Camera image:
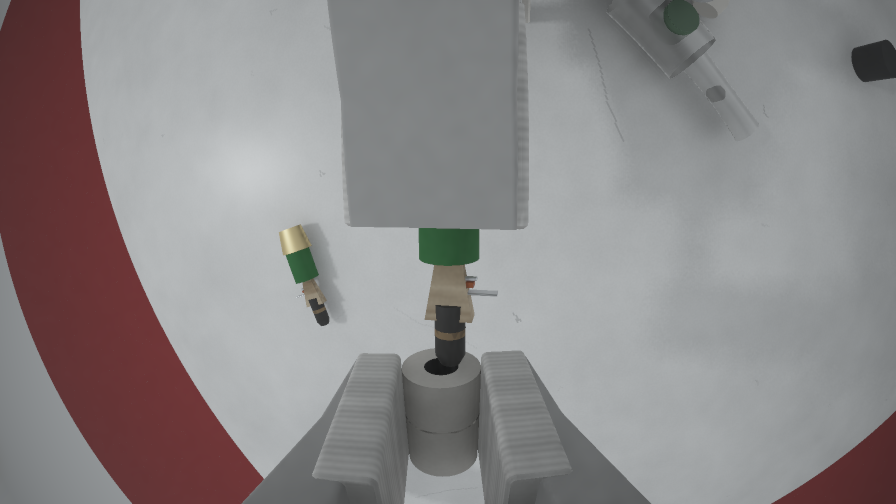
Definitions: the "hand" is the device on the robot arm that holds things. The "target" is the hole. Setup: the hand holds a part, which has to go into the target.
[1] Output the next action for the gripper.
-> Move the part 1.8 mm left and 1.4 mm to the near side. Then push it straight in.
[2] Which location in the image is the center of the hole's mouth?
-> (441, 366)
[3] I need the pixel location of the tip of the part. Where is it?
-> (450, 361)
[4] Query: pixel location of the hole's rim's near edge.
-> (441, 375)
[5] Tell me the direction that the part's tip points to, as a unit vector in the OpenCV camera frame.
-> [0.01, 0.97, 0.23]
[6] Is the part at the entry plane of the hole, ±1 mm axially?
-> Yes
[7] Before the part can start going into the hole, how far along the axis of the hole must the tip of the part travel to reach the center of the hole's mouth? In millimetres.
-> 0.2 mm
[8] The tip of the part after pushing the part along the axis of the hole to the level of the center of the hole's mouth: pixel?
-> (450, 362)
